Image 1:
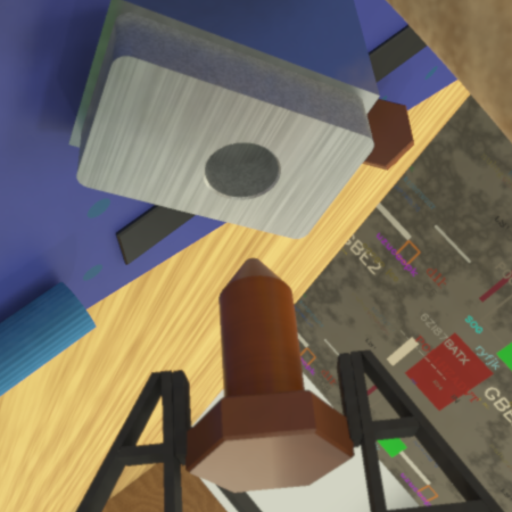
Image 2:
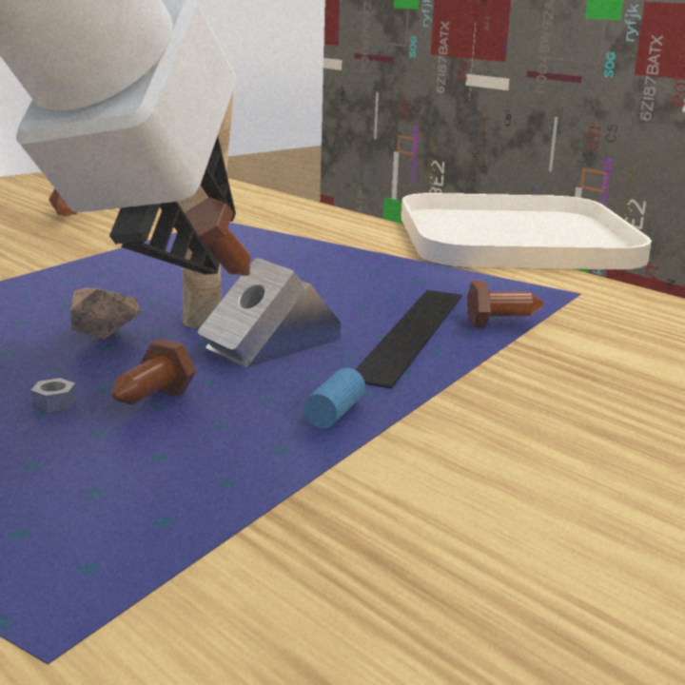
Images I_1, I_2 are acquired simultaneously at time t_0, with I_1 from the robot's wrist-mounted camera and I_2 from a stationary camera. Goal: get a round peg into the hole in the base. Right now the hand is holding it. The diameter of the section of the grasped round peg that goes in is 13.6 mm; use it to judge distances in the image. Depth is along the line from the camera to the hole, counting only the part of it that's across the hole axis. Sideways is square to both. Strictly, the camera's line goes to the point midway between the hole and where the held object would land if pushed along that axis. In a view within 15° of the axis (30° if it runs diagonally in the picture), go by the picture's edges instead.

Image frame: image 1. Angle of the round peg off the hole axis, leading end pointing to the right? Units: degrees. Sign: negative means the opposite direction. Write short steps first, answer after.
Leading end at (252, 262)
30 mm back along its center line: (265, 406)
If it were straight, that would be at (265, 406)
The difference has a component of 0.0 px to the left
At about 6.08 px/mm, that's 0.0 / 6.08 = 0.0 mm
Its back end leans asin(0.0 / 30) = 0° that way
So: 0
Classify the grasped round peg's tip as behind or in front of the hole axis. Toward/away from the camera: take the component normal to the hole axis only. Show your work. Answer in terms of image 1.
Image 1: leading end at (252, 262), hole at (242, 172)
Image 2: leading end at (247, 273), hole at (251, 296)
Let g be the gap along the axis, d the offset away from image 1's camera, and s the offset to the right in image 1
s ≈ 0.5 mm
In image 1 it looks 16.8 mm out along the axis: 0.7 g + 0.72 d = 16.8
In image 2 it looks 9.6 mm out along the axis: 0.78 g - 0.44 d + 0.44 s = 9.6
Solving: g = 16.3 mm, d = 7.5 mm
So: behind
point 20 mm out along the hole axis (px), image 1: (249, 253)
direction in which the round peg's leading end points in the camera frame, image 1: [-0.09, -0.83, 0.55]
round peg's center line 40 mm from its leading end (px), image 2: (200, 218)
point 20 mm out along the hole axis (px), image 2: (229, 271)
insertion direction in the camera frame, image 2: [0.45, 0.56, 0.69]
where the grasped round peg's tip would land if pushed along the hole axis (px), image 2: (264, 293)
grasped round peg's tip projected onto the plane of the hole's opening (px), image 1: (246, 200)
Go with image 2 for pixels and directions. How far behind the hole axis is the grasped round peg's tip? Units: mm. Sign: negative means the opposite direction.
-5.0
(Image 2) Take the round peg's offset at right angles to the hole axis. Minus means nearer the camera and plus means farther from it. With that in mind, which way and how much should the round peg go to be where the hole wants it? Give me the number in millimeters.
+5.0 mm
